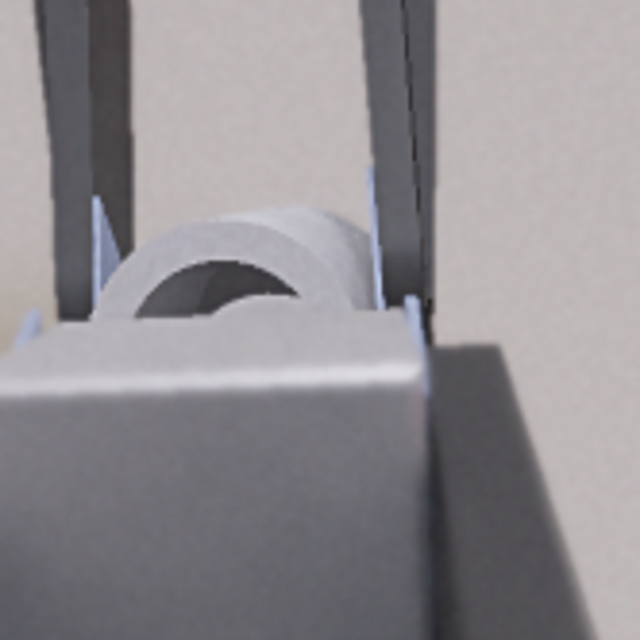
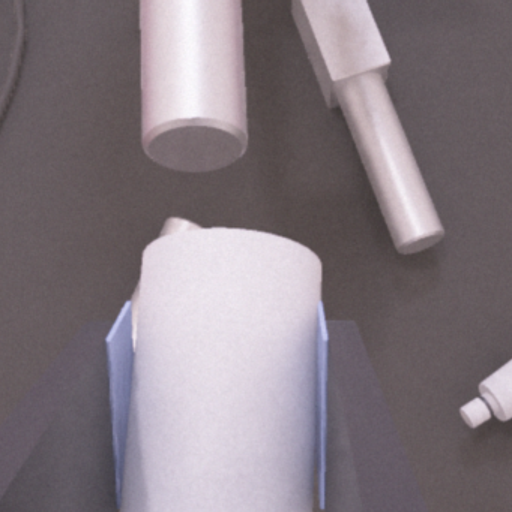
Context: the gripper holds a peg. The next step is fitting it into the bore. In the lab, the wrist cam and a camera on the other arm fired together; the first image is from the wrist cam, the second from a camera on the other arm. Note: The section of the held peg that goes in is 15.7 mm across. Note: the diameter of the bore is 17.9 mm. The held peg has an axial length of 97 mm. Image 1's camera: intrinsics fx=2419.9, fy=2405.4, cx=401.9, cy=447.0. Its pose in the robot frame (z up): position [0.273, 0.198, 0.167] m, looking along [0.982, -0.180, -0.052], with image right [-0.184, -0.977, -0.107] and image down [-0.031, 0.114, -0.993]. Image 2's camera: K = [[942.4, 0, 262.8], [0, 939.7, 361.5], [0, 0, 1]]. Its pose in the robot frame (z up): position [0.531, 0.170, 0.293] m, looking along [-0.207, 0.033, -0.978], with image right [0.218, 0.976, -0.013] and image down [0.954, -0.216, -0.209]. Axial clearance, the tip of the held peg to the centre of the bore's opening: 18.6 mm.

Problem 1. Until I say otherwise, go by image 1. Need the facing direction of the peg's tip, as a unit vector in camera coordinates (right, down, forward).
[-0.02, -0.12, 0.99]
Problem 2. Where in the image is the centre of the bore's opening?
x=223, y=359
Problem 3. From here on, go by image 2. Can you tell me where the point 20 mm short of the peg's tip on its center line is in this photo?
x=191, y=33
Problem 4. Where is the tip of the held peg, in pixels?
x=195, y=149
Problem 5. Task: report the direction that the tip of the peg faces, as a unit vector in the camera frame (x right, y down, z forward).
[0.05, 0.96, -0.28]
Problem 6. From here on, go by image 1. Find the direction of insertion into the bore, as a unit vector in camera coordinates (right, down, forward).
[0.08, -0.12, 0.99]
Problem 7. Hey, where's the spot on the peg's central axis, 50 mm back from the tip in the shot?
x=246, y=465
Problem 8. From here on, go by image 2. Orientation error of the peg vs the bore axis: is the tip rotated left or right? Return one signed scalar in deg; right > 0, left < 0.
6
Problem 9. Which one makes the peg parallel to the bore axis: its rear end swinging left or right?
right
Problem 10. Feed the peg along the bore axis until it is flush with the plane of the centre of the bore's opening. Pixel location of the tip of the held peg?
x=186, y=266
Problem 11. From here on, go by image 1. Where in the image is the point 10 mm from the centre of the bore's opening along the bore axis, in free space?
x=206, y=369
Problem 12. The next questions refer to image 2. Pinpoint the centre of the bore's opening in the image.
x=232, y=264
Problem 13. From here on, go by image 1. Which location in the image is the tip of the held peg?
x=272, y=388
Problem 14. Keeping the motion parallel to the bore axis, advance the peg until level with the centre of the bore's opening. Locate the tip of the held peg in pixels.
x=299, y=368
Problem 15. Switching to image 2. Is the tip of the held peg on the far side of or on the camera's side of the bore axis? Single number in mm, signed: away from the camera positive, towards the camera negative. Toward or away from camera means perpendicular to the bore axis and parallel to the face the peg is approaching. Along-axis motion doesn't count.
2.1
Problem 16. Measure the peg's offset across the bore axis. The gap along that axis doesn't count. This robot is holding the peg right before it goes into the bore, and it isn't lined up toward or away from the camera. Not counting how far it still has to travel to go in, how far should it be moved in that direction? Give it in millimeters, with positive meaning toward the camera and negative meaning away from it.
+2.1 mm
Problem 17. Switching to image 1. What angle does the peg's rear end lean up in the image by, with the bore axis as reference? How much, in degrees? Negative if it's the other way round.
0
